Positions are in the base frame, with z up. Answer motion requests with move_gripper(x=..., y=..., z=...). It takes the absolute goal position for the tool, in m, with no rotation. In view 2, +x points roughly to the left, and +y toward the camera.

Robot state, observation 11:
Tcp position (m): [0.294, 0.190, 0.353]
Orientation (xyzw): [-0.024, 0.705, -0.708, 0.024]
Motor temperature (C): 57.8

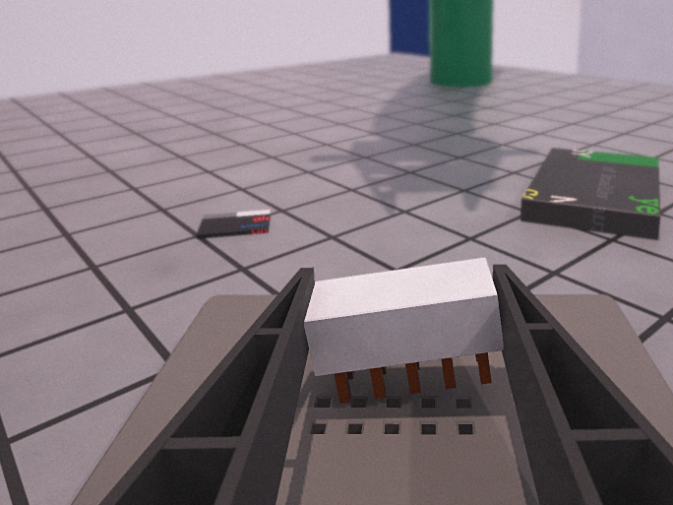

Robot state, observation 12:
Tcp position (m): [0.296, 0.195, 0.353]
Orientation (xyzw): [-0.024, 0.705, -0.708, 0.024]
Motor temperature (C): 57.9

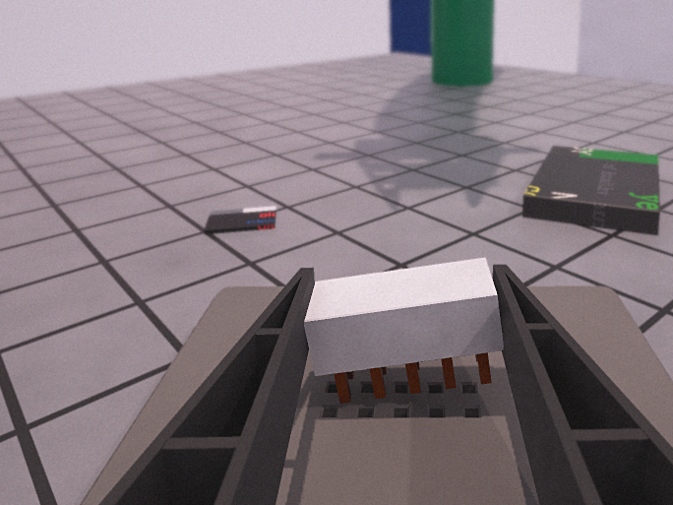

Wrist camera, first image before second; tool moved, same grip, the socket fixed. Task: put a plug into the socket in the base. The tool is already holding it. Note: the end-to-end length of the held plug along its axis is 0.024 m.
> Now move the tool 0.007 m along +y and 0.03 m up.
move_gripper(x=0.296, y=0.202, z=0.383)

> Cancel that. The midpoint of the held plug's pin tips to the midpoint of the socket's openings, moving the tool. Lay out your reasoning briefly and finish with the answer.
Now at [0.296, 0.195, 0.353]
Move by [0.003, 0.002, -0.004]
x: 0.296 + 0.003 = 0.299
y: 0.195 + 0.002 = 0.197
z: 0.353 - 0.004 = 0.349
Answer: move_gripper(x=0.299, y=0.197, z=0.349)

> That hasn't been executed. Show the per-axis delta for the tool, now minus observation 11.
[0.002, 0.005, 0.000]
